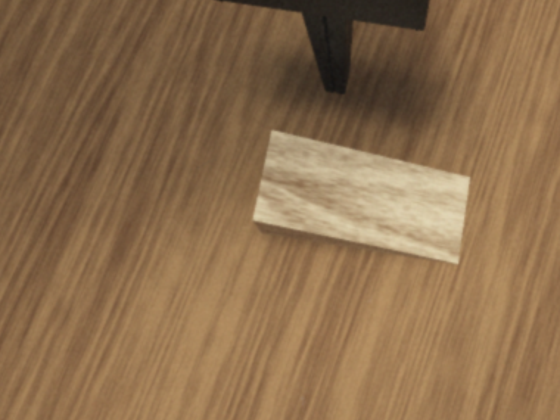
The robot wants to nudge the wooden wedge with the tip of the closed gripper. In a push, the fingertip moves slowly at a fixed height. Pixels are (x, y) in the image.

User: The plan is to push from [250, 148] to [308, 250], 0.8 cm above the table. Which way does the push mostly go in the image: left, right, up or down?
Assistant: down

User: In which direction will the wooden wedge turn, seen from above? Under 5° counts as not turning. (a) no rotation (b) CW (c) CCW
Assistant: c
